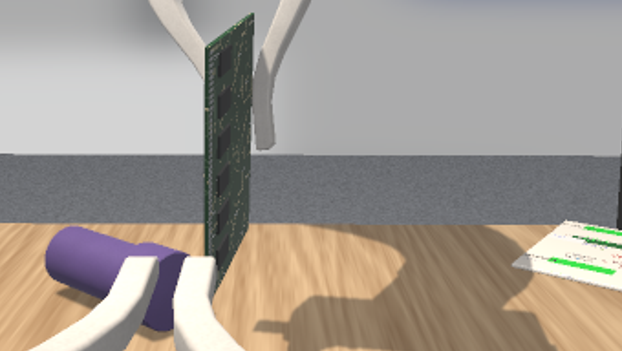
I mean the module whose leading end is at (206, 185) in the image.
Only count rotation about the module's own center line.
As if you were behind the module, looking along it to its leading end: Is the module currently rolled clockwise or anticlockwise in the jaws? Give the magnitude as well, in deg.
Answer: Anticlockwise, 14°
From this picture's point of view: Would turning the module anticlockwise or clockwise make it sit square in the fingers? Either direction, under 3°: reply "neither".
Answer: Anticlockwise
